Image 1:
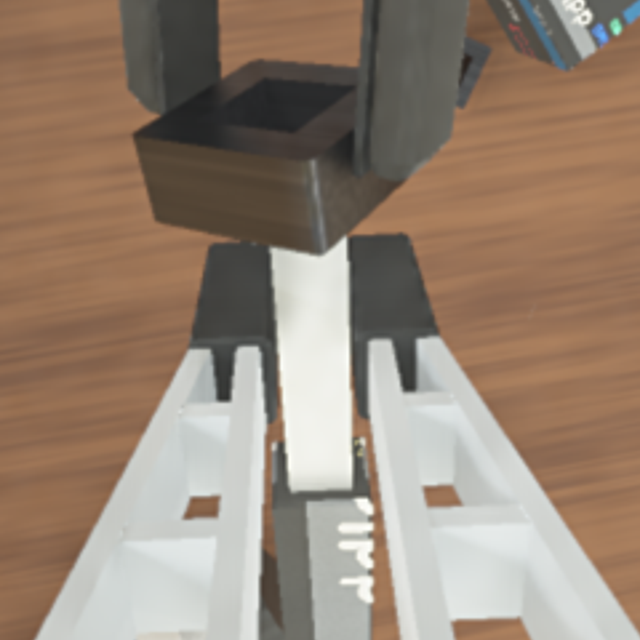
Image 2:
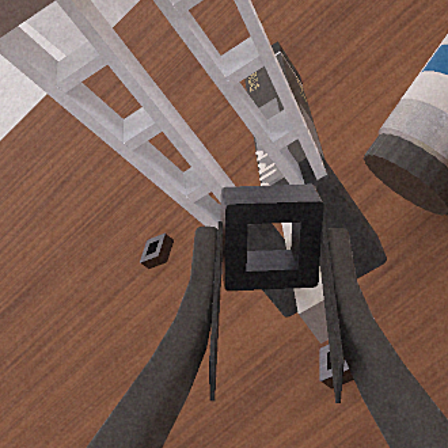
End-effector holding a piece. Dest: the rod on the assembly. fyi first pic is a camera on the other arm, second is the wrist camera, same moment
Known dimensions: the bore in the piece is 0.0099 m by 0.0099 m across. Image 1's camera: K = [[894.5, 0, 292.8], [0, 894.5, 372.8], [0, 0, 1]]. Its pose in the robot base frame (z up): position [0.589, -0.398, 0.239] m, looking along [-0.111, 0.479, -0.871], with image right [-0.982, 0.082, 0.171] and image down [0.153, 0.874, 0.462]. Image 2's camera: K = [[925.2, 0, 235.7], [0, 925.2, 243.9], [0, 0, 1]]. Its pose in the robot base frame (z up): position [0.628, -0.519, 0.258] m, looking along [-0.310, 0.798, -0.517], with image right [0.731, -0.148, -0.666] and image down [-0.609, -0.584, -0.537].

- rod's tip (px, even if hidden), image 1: [301, 101]
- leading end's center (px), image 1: [292, 192]
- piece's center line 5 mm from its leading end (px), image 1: [283, 140]
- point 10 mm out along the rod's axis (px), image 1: [297, 10]
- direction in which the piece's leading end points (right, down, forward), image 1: [0.14, 0.79, 0.60]
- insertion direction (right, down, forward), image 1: [0.05, 0.79, 0.61]
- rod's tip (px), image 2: [328, 318]
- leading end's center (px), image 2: [266, 227]
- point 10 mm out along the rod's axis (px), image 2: [335, 346]
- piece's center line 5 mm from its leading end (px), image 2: [270, 239]
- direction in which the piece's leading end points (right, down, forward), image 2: [-0.12, -0.45, 0.88]
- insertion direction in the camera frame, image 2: [-0.04, -0.49, 0.87]
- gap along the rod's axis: 1.6 mm
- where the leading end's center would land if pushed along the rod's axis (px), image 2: [266, 223]
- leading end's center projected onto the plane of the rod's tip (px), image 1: [293, 208]
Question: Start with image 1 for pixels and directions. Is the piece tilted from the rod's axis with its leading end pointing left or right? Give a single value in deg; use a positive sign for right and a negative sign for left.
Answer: 5
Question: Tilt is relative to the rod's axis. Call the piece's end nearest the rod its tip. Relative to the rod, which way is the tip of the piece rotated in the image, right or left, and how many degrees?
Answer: Right, 5 degrees
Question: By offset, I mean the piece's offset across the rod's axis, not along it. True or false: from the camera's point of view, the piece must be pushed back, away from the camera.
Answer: True
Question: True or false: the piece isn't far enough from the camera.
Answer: True
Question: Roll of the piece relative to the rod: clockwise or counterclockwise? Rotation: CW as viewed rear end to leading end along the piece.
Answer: clockwise
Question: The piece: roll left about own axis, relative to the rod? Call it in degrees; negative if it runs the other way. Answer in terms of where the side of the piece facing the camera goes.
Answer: 34
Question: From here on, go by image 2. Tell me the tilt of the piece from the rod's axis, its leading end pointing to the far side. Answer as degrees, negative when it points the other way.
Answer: 2
